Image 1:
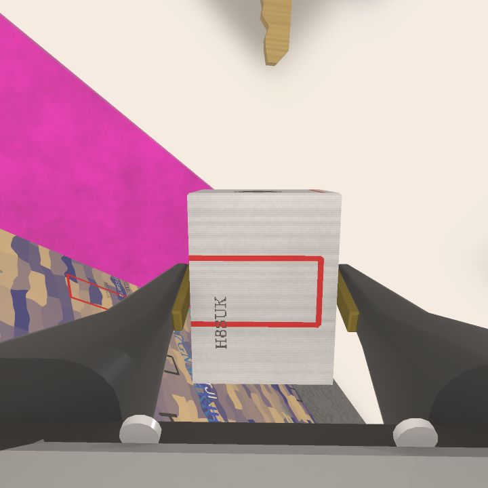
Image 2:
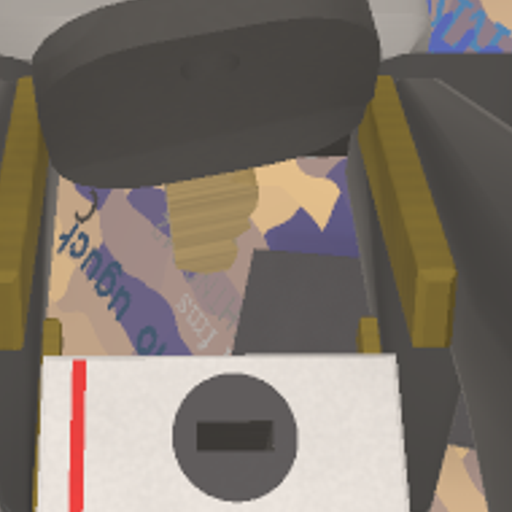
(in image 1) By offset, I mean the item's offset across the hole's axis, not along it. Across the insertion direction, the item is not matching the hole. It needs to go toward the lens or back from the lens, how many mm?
Back from the lens, 9 mm.

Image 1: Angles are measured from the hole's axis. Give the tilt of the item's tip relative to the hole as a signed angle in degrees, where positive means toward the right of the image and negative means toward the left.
-3°

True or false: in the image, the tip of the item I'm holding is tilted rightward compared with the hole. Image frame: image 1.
False

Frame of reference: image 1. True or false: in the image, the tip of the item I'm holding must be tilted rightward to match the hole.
True

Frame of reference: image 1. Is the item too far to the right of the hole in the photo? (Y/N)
Y

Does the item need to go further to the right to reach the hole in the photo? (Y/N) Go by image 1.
N

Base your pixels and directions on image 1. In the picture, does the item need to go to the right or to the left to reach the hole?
It needs to go to the left.
